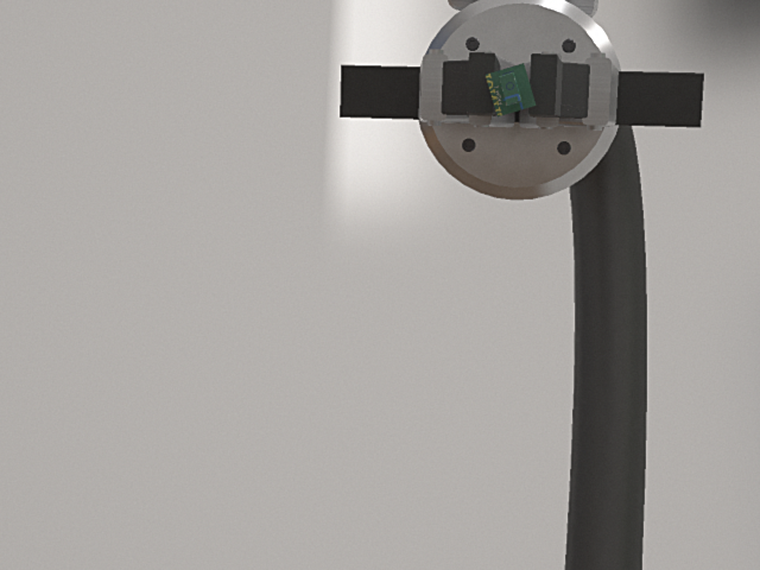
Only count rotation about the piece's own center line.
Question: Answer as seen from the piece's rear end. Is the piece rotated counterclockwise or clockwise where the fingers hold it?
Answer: clockwise
